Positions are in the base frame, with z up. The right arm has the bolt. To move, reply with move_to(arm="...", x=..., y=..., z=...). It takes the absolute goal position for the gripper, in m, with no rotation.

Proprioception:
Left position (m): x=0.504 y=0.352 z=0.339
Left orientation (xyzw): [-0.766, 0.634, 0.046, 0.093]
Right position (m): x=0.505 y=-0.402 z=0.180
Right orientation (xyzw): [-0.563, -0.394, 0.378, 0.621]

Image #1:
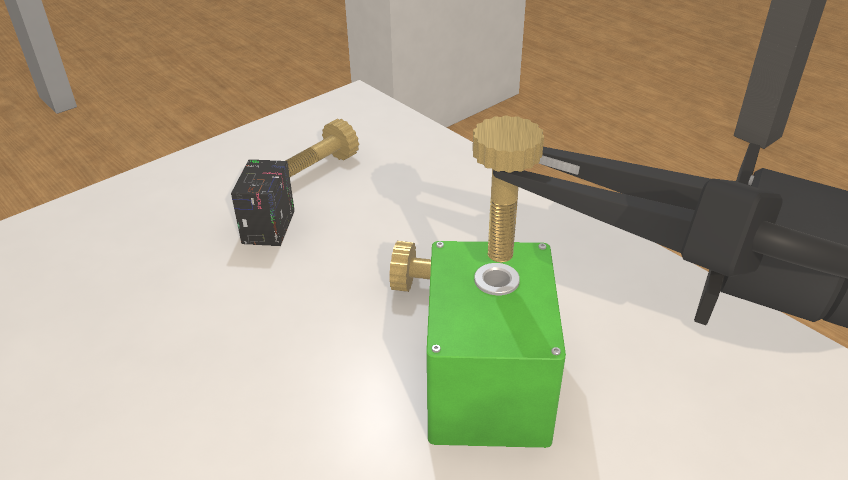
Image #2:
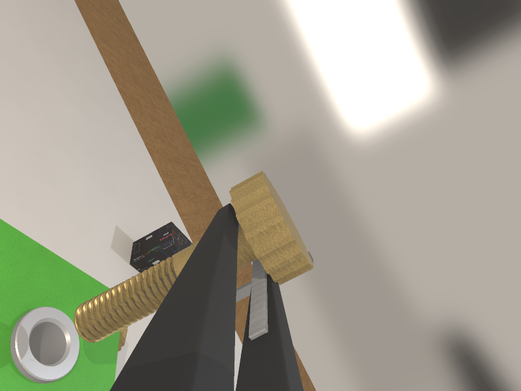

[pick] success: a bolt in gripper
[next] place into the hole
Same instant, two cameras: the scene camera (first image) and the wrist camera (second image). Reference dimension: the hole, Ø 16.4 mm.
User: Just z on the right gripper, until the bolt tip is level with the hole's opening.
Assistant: move_to(arm="right", x=0.505, y=-0.402, z=0.161)

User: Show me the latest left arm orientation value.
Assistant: [-0.766, 0.634, 0.046, 0.093]
